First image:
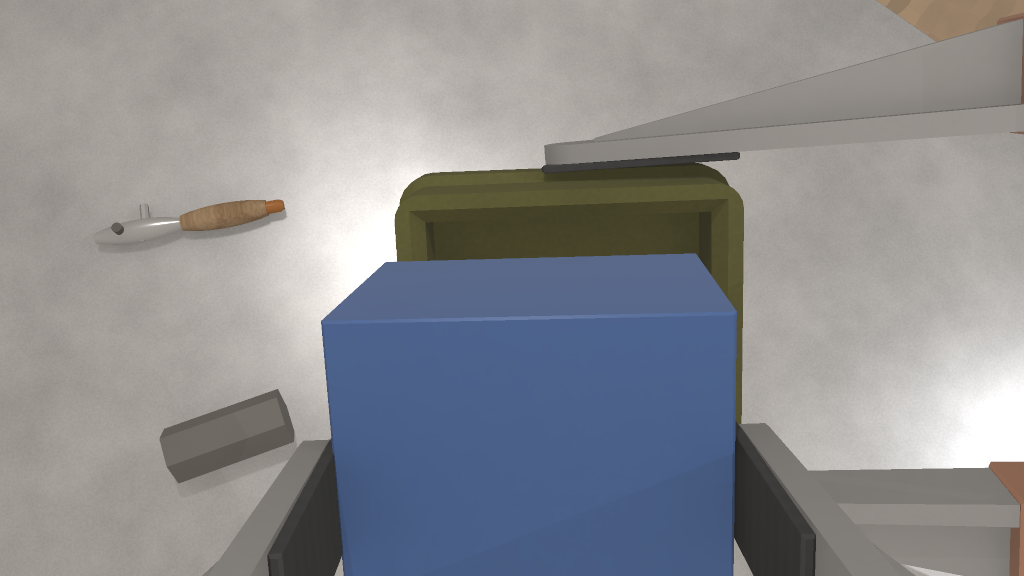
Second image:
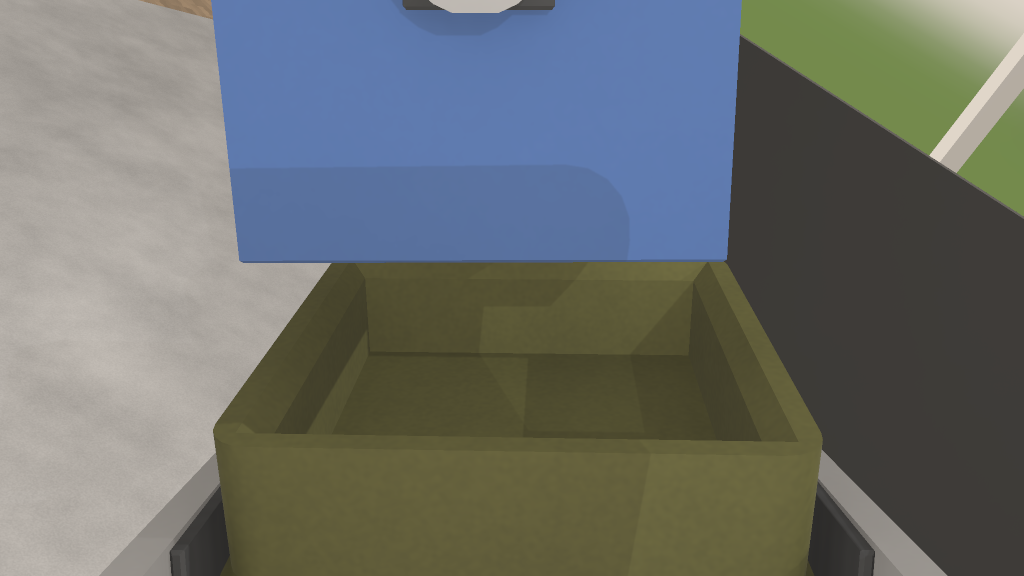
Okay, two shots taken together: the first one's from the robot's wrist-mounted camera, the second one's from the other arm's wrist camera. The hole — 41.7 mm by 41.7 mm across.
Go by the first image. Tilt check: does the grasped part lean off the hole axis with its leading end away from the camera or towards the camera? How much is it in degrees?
Towards, 0.4°

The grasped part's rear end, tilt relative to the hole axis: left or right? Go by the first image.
Left

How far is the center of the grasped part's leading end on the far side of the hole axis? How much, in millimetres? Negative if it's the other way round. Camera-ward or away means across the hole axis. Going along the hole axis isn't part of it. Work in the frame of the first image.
2.7

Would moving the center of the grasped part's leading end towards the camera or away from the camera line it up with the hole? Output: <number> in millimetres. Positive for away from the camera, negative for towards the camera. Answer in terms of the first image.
-2.7

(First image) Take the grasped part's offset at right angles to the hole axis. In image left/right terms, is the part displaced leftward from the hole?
Yes

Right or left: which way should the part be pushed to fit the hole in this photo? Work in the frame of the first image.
It should be pushed to the right.

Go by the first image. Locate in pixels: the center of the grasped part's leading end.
(543,404)

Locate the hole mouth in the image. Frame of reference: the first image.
(572,358)

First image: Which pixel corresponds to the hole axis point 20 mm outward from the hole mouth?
(579,403)

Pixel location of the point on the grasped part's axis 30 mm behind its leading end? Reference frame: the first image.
(533,502)

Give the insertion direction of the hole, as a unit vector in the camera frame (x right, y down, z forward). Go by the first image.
[0.02, -0.20, 0.98]

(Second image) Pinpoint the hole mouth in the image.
(522,328)

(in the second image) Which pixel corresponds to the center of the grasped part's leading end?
(495,210)

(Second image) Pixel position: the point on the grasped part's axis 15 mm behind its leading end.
(492,63)

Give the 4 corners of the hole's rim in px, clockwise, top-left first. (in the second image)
(364,263), (694,265), (767,429), (266,421)

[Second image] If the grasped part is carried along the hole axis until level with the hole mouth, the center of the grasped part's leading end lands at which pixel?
(496,312)

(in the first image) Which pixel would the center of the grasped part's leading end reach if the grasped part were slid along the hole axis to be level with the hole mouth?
(542,378)

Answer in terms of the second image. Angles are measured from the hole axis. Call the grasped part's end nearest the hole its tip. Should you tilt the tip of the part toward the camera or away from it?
away

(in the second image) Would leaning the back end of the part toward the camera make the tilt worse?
No
